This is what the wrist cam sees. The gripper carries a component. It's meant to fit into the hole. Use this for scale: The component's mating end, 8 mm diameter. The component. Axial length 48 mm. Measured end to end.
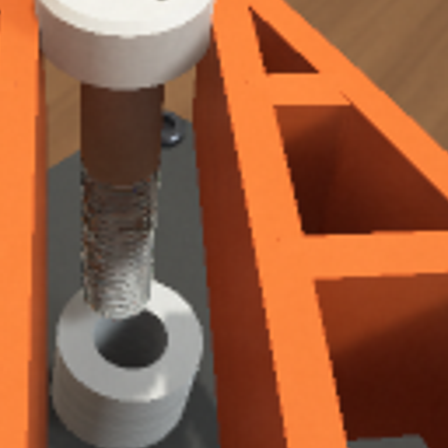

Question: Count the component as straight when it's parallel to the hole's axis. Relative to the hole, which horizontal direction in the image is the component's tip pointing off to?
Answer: Right

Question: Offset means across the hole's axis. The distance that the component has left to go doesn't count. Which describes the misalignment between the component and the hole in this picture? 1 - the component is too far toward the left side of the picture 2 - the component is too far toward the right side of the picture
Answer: 1

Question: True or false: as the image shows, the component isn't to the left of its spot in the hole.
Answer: False

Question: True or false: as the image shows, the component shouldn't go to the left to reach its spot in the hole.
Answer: True

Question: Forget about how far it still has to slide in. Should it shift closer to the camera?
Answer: Yes
